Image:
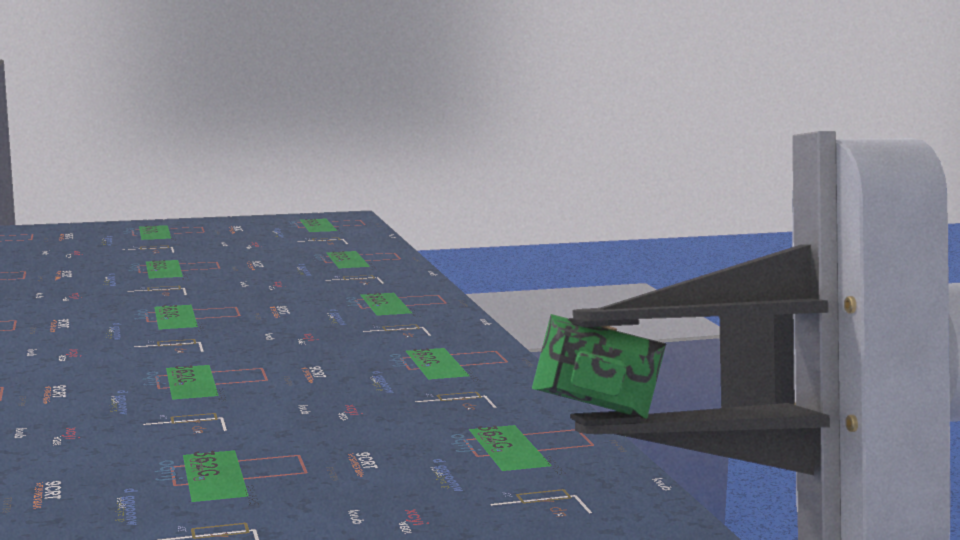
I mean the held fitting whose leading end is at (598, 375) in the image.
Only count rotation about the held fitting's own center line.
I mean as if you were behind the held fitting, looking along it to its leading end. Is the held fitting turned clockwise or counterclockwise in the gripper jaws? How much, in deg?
Counterclockwise, 15°
